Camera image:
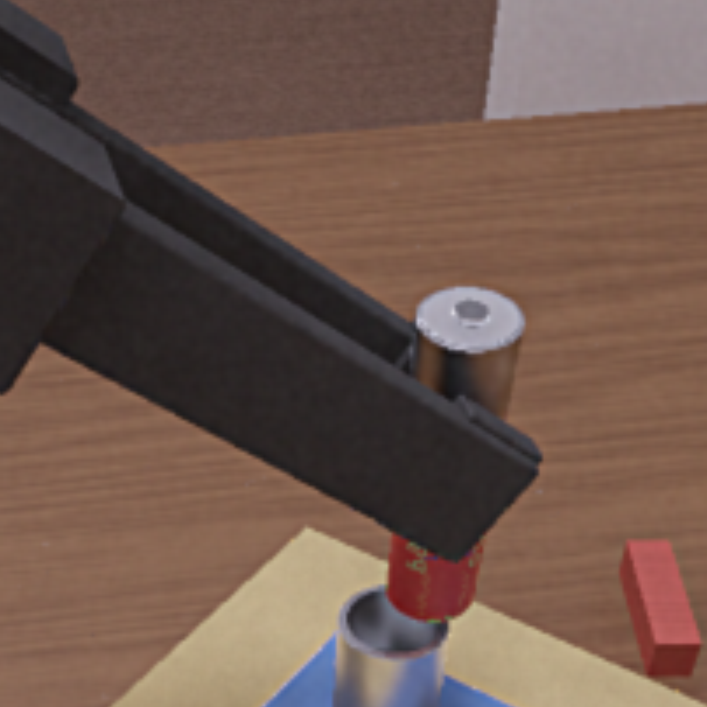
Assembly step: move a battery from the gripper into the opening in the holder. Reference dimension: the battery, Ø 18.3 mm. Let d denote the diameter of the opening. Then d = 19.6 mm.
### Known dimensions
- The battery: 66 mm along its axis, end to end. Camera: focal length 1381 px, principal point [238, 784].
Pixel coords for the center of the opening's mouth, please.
[394, 620]

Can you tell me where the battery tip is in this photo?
[429, 592]

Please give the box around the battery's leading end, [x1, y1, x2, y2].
[385, 561, 473, 624]

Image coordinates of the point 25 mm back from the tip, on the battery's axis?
[443, 498]

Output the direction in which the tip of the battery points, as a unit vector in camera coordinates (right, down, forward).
[0.00, 0.61, 0.80]

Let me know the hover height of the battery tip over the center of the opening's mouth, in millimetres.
3 mm

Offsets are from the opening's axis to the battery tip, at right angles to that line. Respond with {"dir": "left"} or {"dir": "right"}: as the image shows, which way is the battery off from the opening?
{"dir": "right"}

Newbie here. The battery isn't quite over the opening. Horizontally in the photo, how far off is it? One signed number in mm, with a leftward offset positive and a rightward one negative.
-7 mm

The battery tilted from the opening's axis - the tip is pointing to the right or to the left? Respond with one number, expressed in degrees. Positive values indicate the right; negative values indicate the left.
-1

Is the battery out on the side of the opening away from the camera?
Yes

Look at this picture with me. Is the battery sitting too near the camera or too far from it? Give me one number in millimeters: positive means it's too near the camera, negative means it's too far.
-6 mm

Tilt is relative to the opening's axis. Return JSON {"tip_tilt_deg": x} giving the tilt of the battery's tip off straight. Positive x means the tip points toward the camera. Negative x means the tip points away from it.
{"tip_tilt_deg": -3}

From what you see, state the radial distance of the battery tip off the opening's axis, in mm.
9 mm

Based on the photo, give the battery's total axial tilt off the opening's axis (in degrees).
3°
